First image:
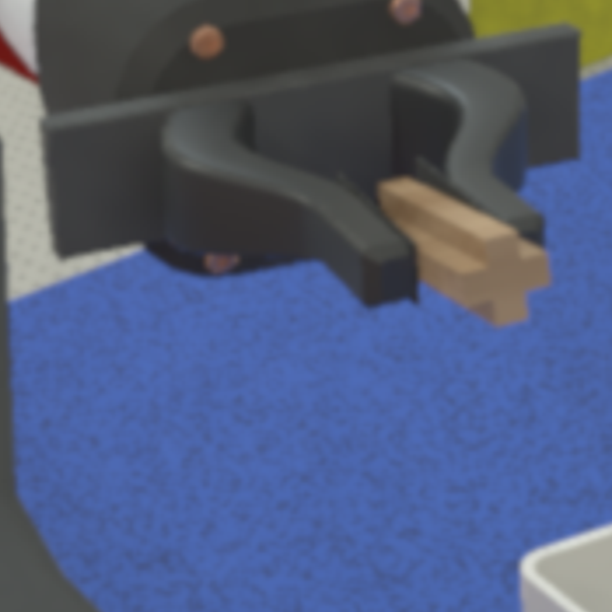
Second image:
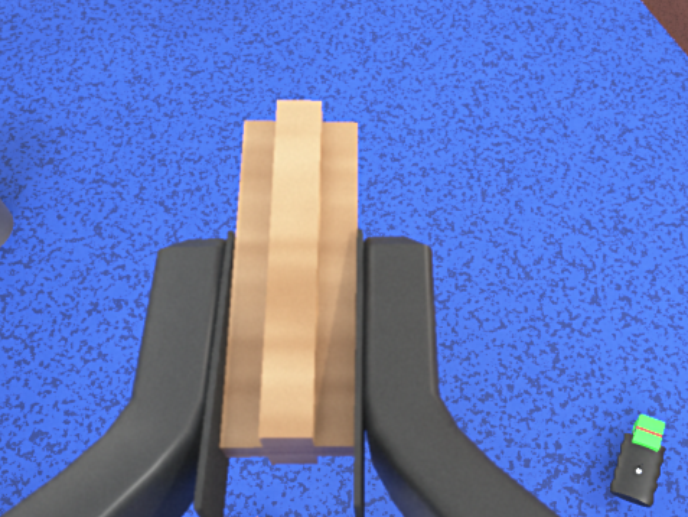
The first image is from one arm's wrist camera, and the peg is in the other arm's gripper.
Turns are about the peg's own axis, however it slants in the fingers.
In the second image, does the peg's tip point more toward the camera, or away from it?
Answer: Away
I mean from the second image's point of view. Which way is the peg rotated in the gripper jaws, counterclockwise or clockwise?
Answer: Clockwise
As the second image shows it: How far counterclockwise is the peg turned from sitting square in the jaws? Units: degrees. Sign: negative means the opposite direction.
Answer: -3
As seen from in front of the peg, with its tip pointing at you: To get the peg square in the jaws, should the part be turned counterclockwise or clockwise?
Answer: Clockwise
